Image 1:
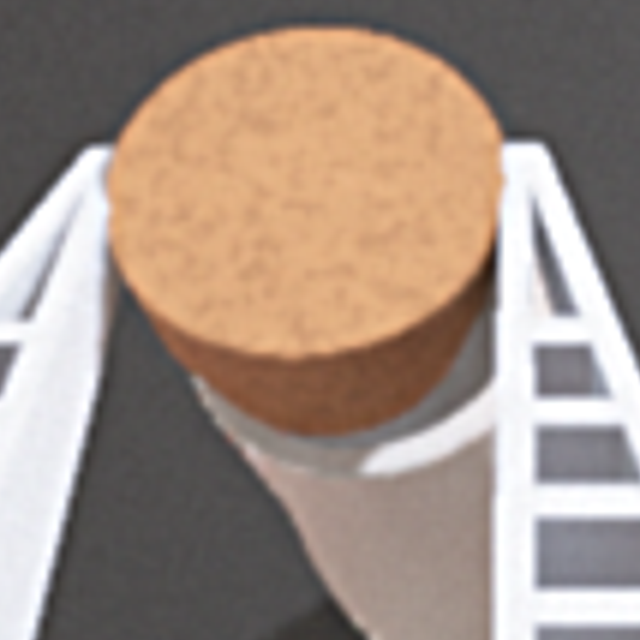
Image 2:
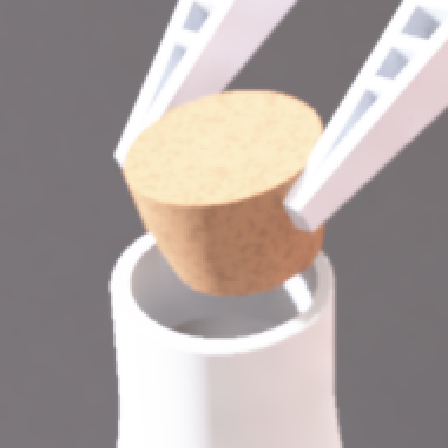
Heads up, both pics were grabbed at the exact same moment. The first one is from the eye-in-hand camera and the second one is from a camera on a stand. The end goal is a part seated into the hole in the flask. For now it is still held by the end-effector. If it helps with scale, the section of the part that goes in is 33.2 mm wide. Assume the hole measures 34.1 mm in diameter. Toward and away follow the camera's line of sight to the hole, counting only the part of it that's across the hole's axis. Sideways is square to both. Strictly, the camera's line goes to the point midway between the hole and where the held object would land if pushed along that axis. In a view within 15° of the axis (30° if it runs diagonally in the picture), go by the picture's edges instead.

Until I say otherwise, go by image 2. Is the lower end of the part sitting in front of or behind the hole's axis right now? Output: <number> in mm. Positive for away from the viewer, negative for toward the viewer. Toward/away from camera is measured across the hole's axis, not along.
2.1
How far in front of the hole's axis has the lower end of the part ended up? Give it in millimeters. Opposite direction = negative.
-2.1
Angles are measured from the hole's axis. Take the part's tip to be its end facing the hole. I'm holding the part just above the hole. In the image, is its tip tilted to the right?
Yes
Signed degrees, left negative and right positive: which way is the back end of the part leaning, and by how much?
-10°
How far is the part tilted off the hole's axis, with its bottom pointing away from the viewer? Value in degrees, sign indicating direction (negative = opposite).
-3
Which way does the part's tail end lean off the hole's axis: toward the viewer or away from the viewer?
Away
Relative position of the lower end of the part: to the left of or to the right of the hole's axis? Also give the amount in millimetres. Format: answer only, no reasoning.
Right, 4.8 mm
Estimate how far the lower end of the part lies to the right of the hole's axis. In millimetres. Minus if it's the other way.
4.8
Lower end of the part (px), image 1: [332, 314]
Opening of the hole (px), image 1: [369, 294]
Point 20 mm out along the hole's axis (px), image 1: [316, 195]
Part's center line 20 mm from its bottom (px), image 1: [310, 198]
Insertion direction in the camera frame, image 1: [0.17, 0.51, 0.85]
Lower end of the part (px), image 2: [248, 250]
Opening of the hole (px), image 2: [223, 279]
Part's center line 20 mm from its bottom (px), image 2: [225, 159]
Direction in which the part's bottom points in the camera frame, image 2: [0.14, 0.76, 0.64]
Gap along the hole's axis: 5.0 mm
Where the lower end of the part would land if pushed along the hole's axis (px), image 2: [249, 271]
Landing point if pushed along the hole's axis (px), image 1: [345, 336]
